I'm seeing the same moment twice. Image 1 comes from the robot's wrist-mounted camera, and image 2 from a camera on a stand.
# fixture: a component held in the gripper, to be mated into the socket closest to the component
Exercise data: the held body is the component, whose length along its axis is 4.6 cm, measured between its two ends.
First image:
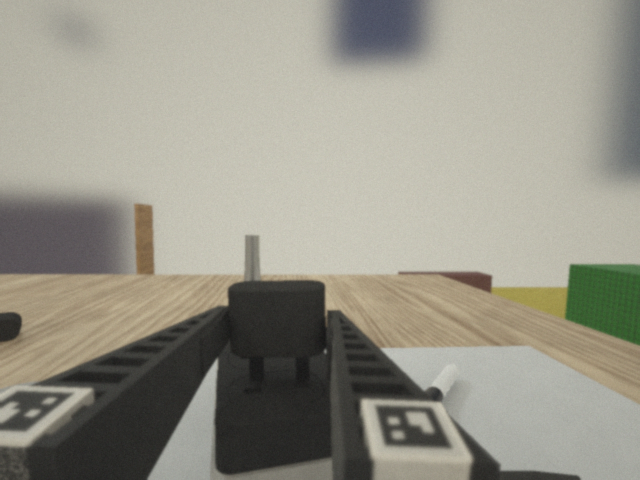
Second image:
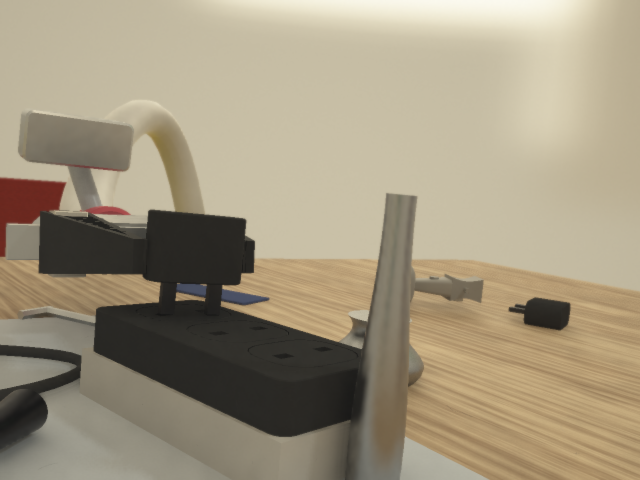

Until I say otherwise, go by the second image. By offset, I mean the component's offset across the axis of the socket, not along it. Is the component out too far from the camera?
No
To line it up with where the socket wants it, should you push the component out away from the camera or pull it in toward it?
Push out
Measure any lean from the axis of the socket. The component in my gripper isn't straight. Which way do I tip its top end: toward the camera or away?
Toward the camera.
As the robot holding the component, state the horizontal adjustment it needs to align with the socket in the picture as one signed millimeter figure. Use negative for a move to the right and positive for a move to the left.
+2.2 mm
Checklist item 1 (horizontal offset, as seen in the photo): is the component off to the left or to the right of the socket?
Right
